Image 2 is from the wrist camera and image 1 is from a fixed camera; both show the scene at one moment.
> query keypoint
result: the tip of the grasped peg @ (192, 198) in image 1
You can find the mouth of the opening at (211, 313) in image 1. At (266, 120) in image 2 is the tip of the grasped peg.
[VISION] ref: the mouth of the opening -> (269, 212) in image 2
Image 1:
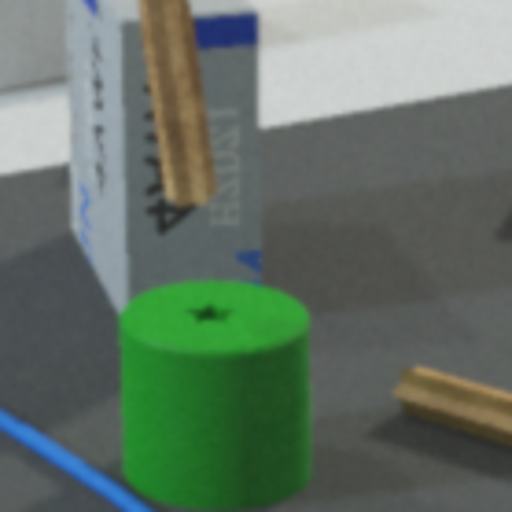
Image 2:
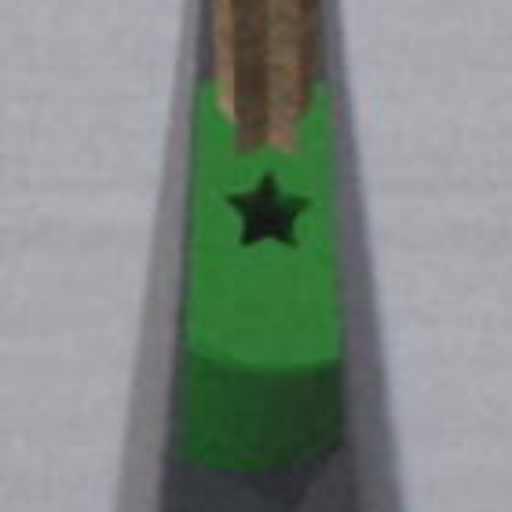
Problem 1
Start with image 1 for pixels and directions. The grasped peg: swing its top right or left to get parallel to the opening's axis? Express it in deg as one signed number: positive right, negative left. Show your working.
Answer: Lower end at (192, 198)
30 mm back along its center line: (166, 25)
If it were straight, that would be at (189, 24)
The difference has a component of 22.3 px left
At about 6.3 px/mm, that's 22.3 / 6.3 = 3.5 mm
Its top leans asin(3.5 / 30) = 7° that way, so its lower end points right
=> 7

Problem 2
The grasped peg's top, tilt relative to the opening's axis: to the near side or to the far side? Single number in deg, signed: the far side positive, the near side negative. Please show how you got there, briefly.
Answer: Lower end at (192, 198)
30 mm back along its center line: (166, 25)
If it were straight, that would be at (189, 24)
The difference has a component of 0.7 px to the far side
At about 1.87 px/mm, that's 0.7 / 1.87 = 0.4 mm
Its top leans asin(0.4 / 30) = 1° that way, so its lower end points to the near side
=> 1
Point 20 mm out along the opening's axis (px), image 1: (209, 201)
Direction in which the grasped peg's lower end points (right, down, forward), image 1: [0.19, 0.95, 0.24]
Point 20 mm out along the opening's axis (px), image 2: (295, 114)
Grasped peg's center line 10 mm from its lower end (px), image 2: (265, 62)
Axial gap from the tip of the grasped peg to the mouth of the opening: 21.0 mm
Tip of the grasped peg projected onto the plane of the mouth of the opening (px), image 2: (241, 222)
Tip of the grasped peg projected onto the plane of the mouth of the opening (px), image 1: (194, 316)
